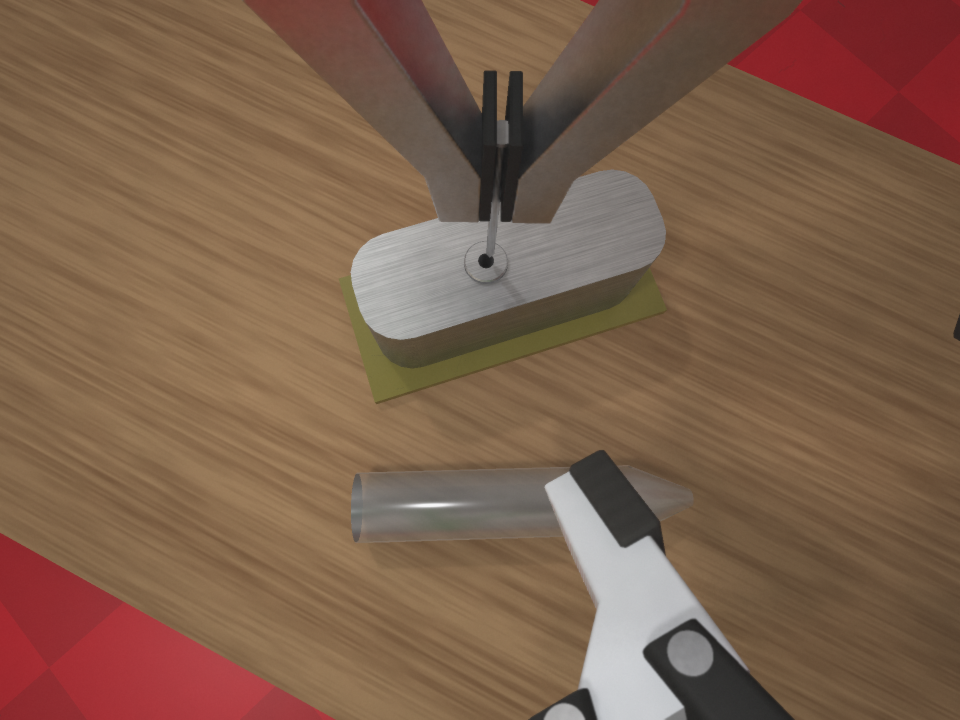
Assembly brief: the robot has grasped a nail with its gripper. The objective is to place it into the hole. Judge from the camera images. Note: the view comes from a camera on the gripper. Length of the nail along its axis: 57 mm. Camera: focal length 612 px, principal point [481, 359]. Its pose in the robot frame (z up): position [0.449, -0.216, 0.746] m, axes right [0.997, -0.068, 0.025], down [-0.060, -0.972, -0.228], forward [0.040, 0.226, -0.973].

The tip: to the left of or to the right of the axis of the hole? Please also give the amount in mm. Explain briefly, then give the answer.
Tip at [489, 257], hole at [486, 260]
Gap along the axis ≈ 2.5 mm
Pushed straight in, it lands at [489, 260]
Its miss has a component of 3.2 px to the right
Scale that way ≈ 3.68 px/mm
Offset = 3.2 / 3.68 = 0.9 mm
Answer: right, 0.9 mm
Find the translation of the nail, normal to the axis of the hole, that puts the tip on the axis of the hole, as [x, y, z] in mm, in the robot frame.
[-0.9, 0.0, 0.0]
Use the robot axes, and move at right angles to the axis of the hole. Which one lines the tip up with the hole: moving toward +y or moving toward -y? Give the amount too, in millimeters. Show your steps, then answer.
Move to the right ≈ -0.9 mm, along [0.99, -0.16, 0.00]
Move further from the camera ≈ -0.1 mm, along [0.16, 0.99, 0.00]
y: -0.9 × -0.16 + -0.1 × 0.99 = 0.0 mm
Answer: 0.0 mm
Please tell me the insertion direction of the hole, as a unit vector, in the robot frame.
[0.00, 0.00, -1.00]
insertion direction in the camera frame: [-0.03, 0.23, 0.97]
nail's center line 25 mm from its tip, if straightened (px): [493, 214]
